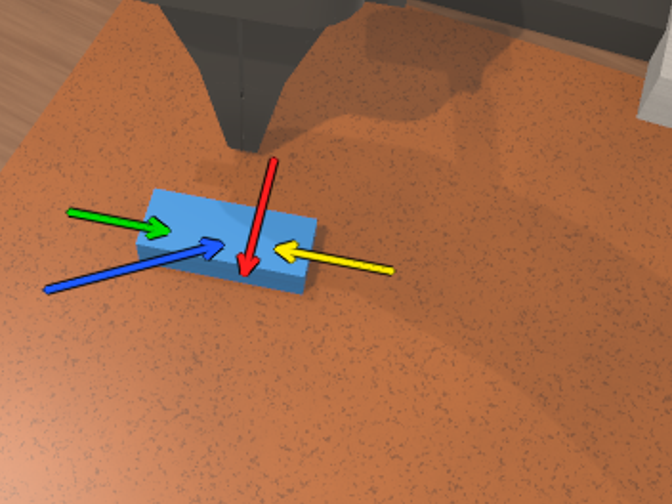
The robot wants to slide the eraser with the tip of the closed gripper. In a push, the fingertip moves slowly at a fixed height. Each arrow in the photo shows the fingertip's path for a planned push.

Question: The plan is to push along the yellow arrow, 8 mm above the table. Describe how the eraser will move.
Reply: It slides along with almost no turn.

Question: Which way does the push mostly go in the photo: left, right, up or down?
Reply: left

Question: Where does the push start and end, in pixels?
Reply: From [391, 271] to [278, 249]
